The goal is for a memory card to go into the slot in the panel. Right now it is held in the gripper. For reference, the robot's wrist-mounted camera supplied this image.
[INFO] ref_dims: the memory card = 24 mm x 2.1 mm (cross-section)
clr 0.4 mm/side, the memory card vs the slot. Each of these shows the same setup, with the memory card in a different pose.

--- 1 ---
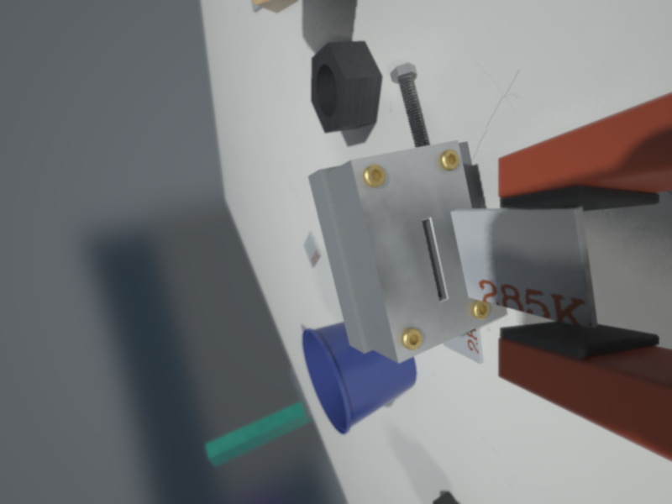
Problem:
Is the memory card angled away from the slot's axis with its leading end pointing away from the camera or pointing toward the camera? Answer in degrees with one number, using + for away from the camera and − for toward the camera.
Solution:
-1
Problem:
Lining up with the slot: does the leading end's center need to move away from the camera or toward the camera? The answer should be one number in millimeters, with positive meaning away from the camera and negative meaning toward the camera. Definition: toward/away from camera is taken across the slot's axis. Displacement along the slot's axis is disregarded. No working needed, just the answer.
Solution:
0.8
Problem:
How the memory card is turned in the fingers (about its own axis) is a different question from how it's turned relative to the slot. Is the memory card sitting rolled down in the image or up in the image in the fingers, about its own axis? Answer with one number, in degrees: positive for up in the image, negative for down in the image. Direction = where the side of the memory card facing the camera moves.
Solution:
-19
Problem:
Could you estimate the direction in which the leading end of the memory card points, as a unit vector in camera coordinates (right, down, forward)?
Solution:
[-0.41, -0.08, 0.91]
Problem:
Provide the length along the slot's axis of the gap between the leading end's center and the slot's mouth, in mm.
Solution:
12.1

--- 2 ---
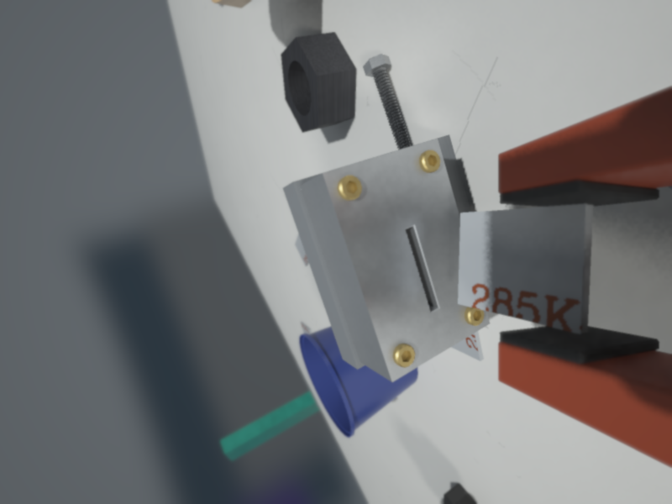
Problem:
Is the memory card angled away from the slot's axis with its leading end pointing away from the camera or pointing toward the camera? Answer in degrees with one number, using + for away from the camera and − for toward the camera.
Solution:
-1
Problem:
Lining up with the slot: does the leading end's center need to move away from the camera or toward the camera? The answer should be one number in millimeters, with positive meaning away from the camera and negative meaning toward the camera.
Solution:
-5.9
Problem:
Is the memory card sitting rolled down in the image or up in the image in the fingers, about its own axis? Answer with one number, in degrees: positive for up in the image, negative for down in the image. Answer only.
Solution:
0
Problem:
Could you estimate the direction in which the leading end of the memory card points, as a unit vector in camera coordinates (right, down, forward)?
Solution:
[-0.41, -0.04, 0.91]
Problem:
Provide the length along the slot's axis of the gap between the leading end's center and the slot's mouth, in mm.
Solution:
8.5

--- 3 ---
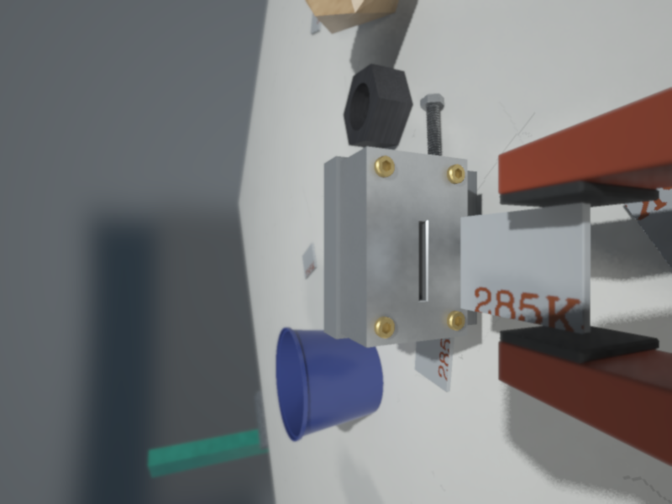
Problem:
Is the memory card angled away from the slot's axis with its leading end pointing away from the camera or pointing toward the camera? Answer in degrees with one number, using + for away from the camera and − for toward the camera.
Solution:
0
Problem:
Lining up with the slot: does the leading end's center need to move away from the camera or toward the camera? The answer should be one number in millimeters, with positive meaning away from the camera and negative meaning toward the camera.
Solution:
0.0
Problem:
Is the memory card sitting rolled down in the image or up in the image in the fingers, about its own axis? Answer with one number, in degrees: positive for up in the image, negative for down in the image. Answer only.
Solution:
0
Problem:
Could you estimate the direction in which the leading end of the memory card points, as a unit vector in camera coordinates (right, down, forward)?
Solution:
[-0.39, 0.00, 0.92]
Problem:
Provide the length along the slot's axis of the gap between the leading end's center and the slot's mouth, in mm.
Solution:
17.5

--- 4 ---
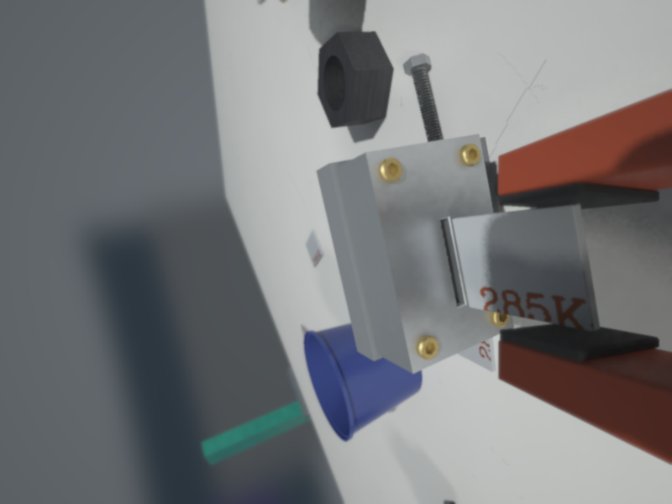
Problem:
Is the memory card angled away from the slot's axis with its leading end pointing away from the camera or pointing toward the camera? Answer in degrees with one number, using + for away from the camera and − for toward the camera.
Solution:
0
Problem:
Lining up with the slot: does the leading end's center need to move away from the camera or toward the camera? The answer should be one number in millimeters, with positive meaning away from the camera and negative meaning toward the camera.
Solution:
0.0
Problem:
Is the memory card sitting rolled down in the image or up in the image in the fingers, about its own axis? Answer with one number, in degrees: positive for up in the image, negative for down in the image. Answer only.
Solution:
-14
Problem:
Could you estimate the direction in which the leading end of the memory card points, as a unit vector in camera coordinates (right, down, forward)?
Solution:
[-0.39, 0.00, 0.92]
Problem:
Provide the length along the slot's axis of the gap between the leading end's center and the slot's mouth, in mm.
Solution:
3.8

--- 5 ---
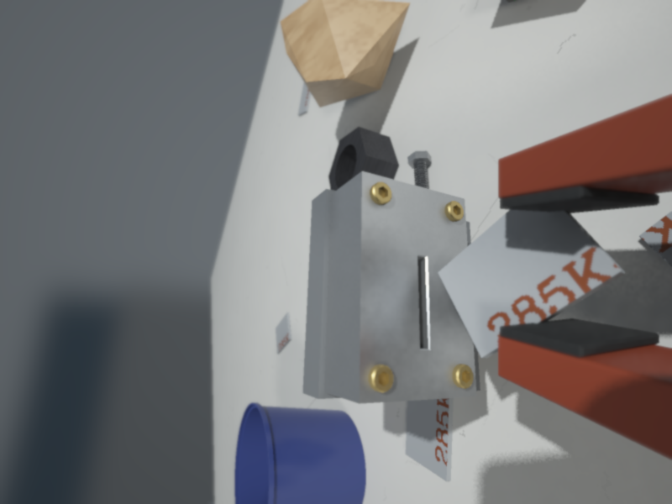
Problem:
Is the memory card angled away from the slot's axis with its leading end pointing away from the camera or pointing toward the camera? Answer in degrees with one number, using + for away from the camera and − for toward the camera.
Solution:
-13
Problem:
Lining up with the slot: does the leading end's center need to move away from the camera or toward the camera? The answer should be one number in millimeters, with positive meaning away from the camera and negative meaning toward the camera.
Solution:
-1.5
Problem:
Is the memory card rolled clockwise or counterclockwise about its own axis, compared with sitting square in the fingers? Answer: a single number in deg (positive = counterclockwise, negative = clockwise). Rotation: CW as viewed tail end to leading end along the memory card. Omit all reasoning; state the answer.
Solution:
-15
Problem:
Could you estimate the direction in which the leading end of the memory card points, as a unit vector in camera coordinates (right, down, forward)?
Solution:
[-0.53, 0.63, 0.56]
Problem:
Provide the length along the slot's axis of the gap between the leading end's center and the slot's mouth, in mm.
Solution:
10.8

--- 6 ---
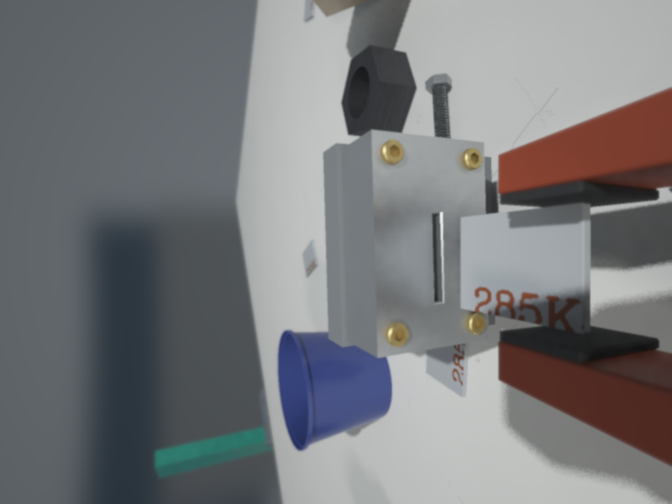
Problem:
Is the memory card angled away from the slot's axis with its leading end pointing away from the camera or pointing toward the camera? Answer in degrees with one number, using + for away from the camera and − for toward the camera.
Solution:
0
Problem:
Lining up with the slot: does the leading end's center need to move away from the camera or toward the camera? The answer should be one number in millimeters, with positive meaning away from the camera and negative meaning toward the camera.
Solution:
-3.9
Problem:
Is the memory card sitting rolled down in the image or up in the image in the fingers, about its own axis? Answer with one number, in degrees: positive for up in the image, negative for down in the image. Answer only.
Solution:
0
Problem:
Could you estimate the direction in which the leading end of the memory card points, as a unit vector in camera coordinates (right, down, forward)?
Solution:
[-0.39, 0.00, 0.92]
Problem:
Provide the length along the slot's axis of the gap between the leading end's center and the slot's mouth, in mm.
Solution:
5.6

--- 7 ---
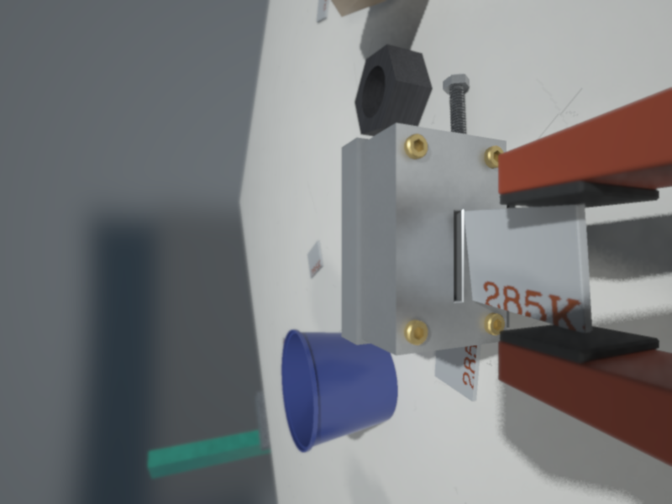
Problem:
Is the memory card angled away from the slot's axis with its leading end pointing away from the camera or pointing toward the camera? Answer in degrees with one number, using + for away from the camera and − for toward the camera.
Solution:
5
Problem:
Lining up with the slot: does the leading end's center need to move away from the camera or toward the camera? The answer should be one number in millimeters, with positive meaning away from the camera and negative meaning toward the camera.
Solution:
-2.1
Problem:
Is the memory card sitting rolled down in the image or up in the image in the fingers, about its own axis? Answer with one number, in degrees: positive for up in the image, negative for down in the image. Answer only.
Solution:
-9
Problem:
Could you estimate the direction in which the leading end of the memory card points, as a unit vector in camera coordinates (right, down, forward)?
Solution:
[-0.30, -0.06, 0.95]
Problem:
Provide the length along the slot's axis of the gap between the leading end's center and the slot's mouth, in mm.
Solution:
2.4
